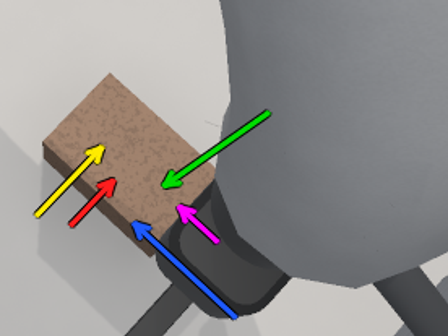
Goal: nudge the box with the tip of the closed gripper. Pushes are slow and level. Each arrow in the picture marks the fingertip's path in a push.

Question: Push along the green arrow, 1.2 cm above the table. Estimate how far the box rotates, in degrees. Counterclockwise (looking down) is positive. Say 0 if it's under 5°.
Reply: -25
